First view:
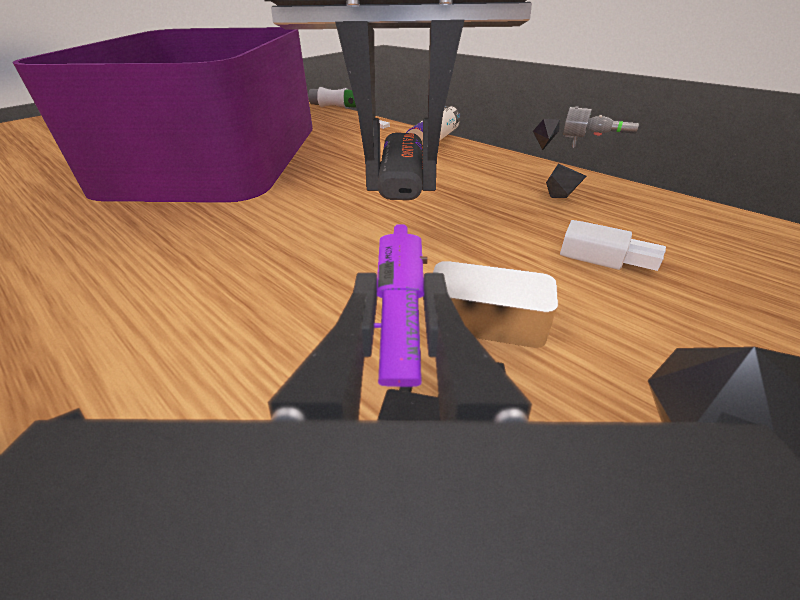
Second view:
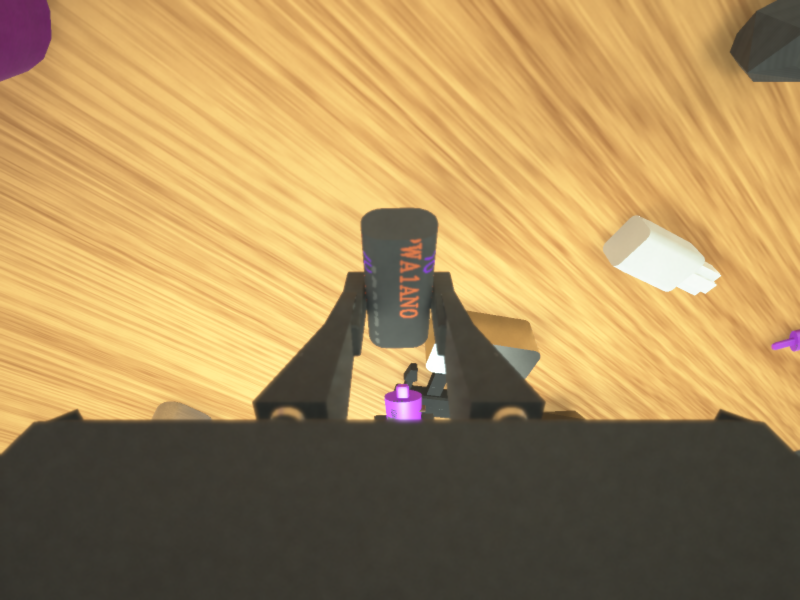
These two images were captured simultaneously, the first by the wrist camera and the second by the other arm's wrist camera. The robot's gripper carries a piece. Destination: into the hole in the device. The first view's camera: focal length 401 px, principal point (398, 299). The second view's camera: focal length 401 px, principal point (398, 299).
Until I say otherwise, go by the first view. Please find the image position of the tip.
(400, 226)

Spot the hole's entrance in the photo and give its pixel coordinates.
(405, 190)

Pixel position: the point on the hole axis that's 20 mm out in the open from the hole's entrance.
(403, 214)

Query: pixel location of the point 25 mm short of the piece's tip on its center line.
(400, 269)

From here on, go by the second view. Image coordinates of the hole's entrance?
(405, 333)

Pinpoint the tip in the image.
(402, 385)

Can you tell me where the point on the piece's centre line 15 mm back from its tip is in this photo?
(403, 403)

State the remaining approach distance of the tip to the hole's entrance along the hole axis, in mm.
30.6 mm

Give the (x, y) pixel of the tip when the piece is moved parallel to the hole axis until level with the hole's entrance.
(403, 336)

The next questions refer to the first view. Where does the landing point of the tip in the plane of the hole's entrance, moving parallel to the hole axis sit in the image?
(403, 187)

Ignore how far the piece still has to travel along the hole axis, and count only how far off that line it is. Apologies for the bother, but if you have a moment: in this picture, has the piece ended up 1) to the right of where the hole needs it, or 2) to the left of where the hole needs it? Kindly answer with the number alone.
2

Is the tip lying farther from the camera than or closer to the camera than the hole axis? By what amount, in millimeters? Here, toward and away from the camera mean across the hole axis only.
1.5 mm closer

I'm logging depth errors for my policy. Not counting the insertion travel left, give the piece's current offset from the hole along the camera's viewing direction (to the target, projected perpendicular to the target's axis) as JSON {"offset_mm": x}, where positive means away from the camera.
{"offset_mm": -1.5}

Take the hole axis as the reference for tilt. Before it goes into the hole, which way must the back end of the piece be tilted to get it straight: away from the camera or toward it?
The back end must be tilted 2° toward the camera.

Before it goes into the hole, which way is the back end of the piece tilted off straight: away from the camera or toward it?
The back end is tilted 2° away from the camera.

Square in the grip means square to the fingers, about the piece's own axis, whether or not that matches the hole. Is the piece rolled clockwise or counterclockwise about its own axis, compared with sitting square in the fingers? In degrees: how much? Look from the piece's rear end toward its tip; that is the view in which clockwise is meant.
0°

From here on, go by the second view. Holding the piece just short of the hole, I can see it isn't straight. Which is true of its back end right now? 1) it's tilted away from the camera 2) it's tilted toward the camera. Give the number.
1

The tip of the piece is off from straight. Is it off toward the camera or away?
toward

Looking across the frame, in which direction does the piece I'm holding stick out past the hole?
To the left.
